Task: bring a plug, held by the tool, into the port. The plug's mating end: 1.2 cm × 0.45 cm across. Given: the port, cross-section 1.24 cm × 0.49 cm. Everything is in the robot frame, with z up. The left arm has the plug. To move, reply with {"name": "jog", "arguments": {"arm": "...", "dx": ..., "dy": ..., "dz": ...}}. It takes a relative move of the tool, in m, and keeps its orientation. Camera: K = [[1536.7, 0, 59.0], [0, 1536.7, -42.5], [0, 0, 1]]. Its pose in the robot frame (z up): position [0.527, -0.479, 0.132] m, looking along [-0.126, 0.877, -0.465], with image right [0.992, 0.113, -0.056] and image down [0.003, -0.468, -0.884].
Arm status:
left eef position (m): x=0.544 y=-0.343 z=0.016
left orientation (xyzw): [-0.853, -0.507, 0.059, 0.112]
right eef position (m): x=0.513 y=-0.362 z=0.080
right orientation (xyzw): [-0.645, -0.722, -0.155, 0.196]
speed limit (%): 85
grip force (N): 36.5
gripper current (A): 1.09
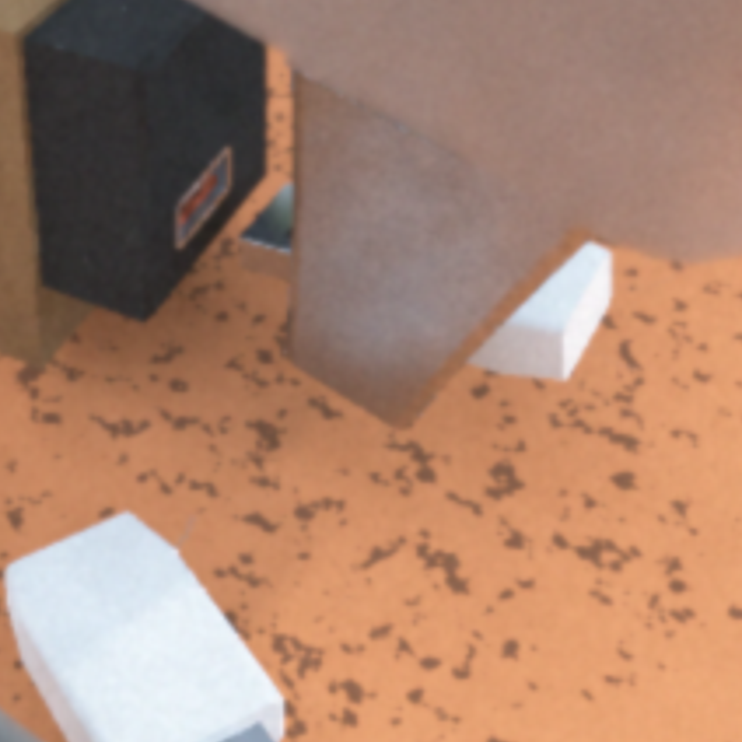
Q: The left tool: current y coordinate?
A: -0.343 m

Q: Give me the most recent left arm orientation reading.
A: [-0.853, -0.507, 0.059, 0.112]

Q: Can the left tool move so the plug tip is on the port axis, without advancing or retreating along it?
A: {"name": "jog", "arguments": {"arm": "left", "dx": 0.000, "dy": 0.000, "dz": 0.001}}
